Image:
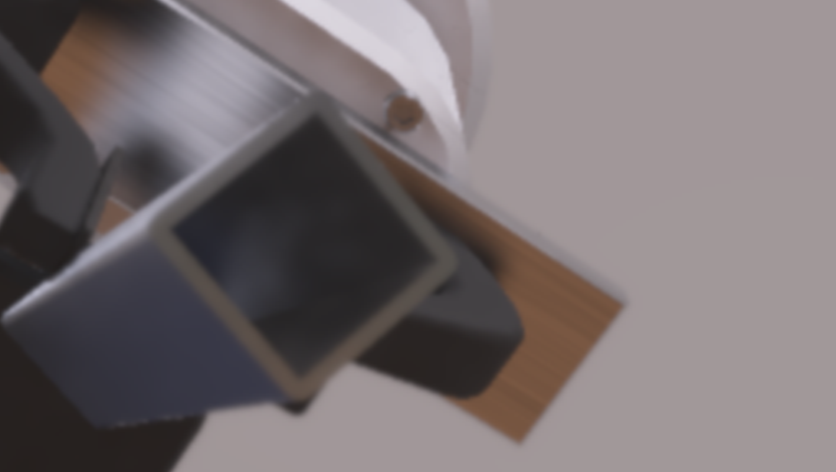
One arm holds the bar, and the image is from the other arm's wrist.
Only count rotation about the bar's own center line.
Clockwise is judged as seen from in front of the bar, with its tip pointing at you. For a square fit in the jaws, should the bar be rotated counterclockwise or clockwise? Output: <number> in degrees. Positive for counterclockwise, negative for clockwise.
19
